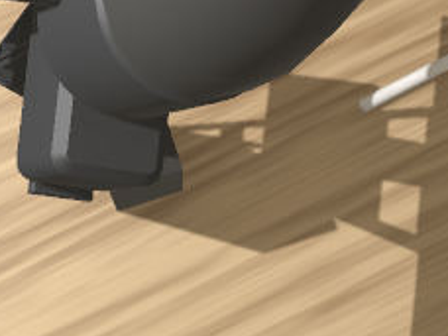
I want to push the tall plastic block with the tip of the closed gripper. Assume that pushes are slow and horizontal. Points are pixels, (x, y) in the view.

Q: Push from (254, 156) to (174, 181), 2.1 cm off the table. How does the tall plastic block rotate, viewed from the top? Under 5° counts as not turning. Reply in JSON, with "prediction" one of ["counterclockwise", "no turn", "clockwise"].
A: {"prediction": "clockwise"}
